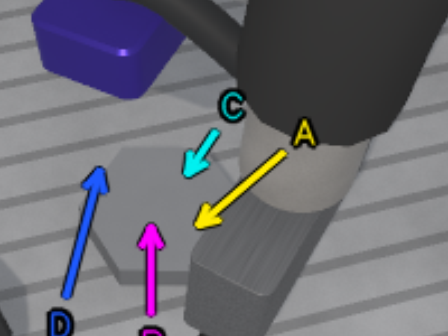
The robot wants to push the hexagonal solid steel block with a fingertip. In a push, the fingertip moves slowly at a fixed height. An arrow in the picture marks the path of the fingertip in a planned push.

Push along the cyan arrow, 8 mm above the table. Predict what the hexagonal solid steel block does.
It slides along with almost no turn.
